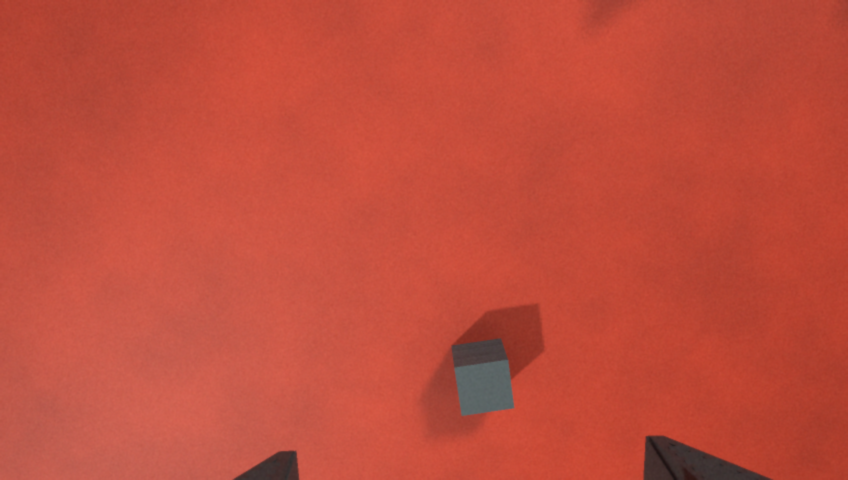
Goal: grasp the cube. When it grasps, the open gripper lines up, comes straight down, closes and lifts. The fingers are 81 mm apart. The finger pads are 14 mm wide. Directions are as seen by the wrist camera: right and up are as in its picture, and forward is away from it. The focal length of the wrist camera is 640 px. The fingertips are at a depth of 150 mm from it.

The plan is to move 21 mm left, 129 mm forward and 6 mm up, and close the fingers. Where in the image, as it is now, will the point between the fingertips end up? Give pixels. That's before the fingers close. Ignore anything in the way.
(400, 350)

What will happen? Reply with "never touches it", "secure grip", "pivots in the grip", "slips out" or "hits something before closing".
hits something before closing
